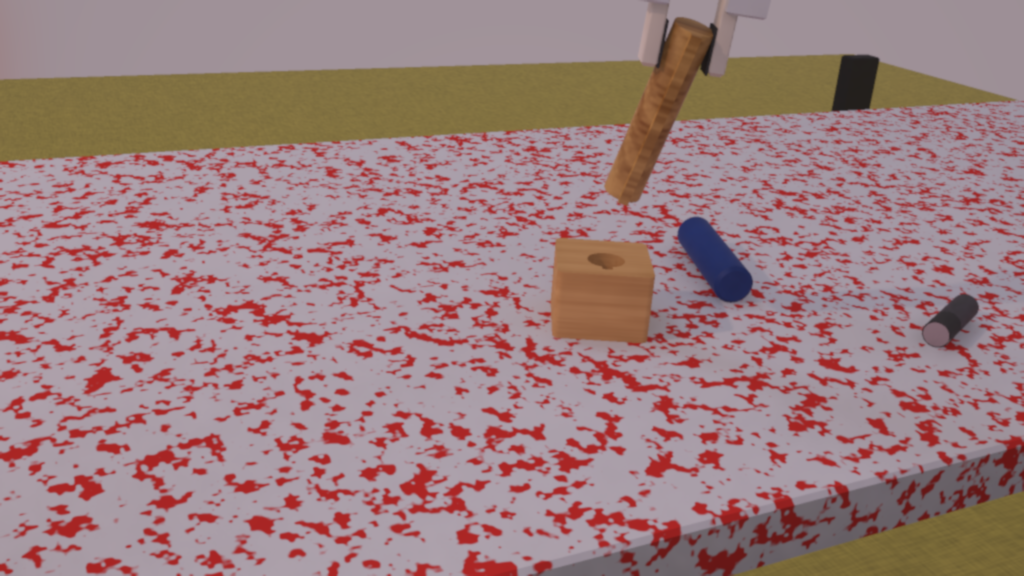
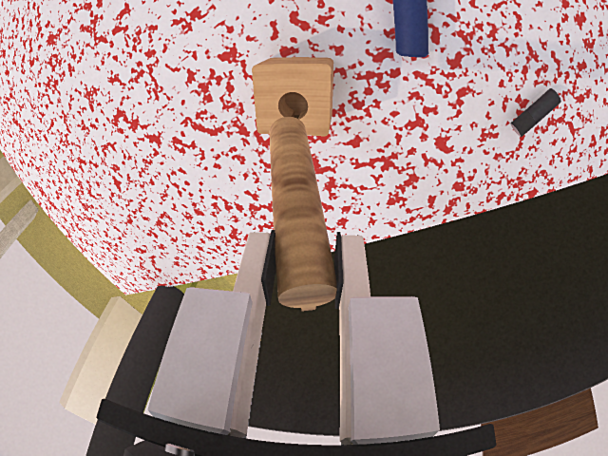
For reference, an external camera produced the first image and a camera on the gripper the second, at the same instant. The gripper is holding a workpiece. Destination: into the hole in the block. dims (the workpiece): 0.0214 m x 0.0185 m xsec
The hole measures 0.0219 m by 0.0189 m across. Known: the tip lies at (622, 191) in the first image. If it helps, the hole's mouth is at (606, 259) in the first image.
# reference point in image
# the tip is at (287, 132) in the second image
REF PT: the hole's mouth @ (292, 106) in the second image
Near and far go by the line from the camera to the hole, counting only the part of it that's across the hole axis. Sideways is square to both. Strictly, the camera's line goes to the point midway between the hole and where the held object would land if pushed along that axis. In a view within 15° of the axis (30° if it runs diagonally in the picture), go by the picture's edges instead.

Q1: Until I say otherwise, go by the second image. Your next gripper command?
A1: Swing the workpiece's rear end 18° left and 3° toward the camera, pivoting on its tip. Shift the workpiece 4.8 mm left. Then guide it straight in.
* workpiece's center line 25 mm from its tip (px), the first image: (641, 147)
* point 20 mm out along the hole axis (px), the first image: (610, 222)
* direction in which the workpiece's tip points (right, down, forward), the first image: [-0.30, 0.77, 0.56]
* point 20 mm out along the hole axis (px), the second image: (286, 116)
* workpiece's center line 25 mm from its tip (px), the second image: (291, 163)
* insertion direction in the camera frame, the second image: [0.14, -0.66, 0.74]
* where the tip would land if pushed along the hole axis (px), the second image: (299, 110)
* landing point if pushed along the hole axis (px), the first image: (614, 262)
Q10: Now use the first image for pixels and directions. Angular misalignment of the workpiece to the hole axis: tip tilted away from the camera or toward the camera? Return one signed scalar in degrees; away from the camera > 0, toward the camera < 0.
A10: 10
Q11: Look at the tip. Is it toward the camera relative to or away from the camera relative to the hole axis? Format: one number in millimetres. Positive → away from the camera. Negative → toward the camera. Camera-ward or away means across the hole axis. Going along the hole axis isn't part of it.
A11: -2.3
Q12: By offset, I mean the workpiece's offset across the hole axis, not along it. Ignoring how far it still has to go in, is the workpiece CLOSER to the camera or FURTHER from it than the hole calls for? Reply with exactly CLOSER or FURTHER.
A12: CLOSER
